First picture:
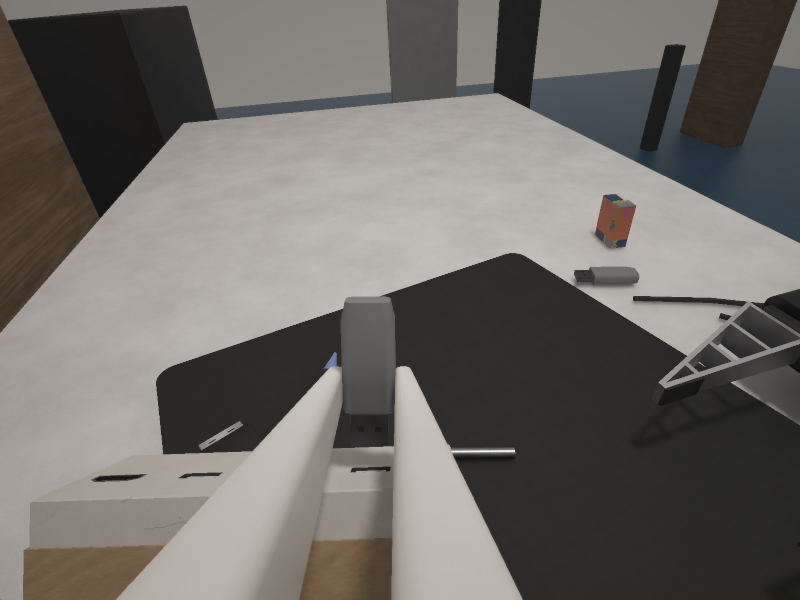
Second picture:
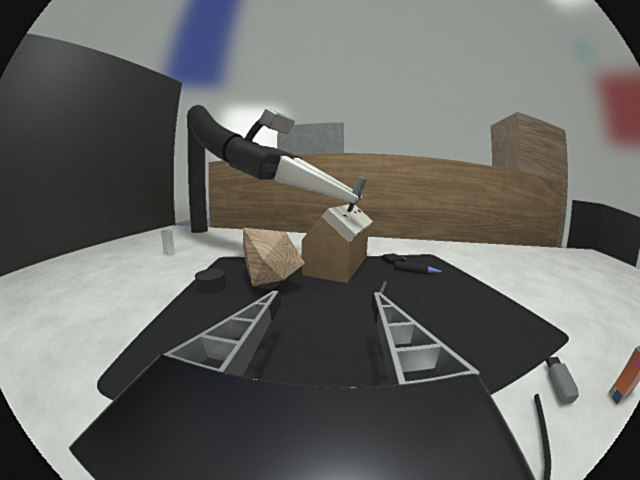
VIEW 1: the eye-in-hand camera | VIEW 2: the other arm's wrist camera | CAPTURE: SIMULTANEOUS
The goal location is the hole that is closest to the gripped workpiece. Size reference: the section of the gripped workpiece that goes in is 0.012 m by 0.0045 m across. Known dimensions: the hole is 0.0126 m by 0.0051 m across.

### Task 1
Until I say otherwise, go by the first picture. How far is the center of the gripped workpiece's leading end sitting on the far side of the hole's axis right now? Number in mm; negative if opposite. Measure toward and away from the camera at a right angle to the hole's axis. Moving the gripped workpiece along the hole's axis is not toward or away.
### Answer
0.1
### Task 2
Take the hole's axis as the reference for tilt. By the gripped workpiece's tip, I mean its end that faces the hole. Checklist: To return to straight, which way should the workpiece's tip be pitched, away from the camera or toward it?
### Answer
The tip should be pitched 18° toward the camera.
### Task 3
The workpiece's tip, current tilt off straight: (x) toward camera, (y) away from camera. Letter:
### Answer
y
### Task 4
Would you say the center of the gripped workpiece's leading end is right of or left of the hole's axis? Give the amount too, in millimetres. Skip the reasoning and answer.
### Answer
right, 0.1 mm
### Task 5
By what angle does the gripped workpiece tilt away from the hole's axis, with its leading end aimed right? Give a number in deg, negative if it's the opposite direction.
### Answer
-1
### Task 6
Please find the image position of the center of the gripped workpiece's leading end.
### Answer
[370, 442]
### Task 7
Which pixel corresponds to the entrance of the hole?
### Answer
[370, 469]
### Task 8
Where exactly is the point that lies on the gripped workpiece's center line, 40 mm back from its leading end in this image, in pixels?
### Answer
[368, 321]
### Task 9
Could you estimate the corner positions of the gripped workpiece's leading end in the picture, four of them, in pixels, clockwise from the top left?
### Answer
[351, 438], [389, 438], [388, 446], [350, 446]
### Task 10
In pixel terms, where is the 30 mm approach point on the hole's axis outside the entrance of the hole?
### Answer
[367, 373]
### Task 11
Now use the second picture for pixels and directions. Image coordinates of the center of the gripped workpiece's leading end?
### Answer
[349, 211]
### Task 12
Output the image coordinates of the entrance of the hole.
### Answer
[345, 216]
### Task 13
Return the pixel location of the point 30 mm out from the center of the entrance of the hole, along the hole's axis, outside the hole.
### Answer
[360, 198]
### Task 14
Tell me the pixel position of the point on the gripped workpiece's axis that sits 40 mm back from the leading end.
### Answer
[361, 182]
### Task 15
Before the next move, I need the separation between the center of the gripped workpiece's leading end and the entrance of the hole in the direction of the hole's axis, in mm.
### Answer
8.5 mm
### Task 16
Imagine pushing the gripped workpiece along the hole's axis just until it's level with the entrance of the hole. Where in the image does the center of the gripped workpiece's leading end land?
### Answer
[345, 216]
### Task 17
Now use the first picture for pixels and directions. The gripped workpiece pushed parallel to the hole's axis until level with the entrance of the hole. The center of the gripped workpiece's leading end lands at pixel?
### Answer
[371, 469]
